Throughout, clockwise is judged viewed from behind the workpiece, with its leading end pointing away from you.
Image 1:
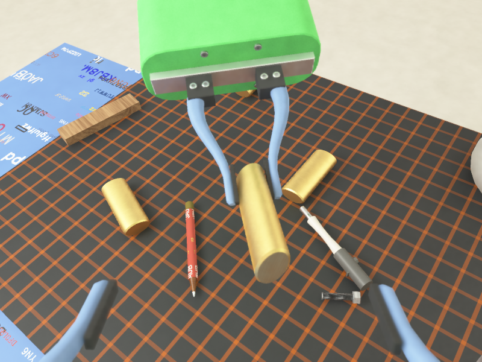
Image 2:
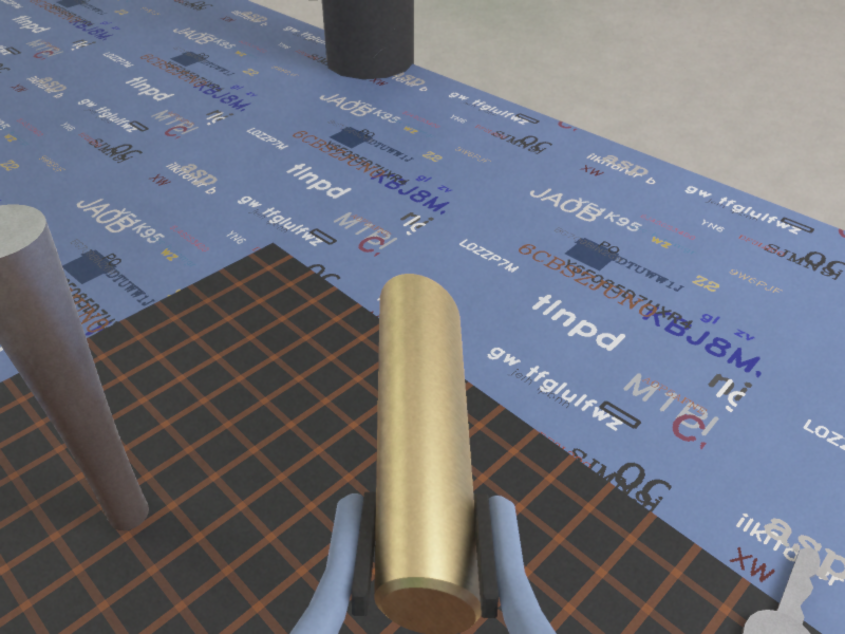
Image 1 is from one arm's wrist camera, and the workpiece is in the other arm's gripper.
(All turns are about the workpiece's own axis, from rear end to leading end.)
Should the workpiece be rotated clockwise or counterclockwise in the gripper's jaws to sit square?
Clockwise
